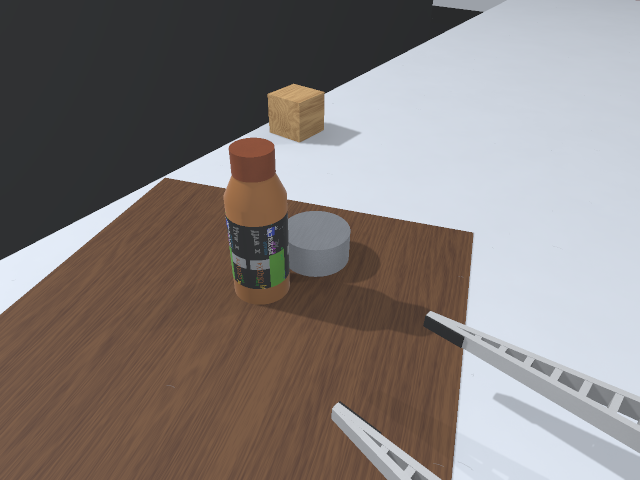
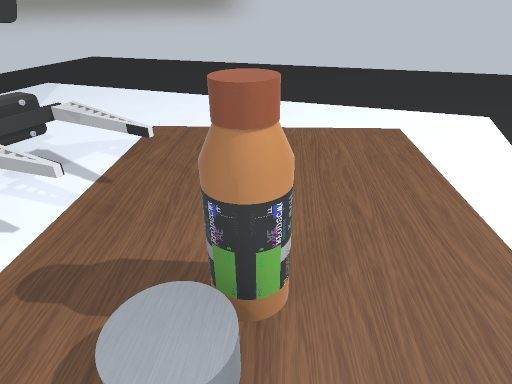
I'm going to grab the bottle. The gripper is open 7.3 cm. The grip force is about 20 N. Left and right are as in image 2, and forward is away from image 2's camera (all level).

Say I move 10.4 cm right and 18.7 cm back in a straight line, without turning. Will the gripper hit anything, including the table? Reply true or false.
true
